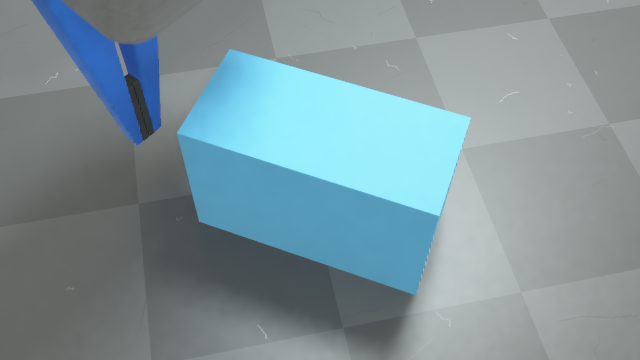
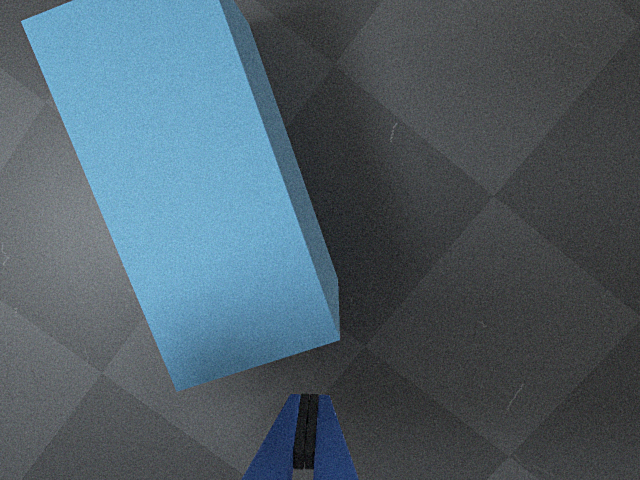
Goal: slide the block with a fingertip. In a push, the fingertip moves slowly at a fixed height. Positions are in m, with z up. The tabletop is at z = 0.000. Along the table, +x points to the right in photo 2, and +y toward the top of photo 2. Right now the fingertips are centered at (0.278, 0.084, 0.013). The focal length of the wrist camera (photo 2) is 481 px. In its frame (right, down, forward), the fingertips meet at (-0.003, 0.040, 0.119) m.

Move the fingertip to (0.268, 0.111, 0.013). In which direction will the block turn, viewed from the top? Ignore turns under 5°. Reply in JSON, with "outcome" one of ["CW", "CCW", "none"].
{"outcome": "none"}
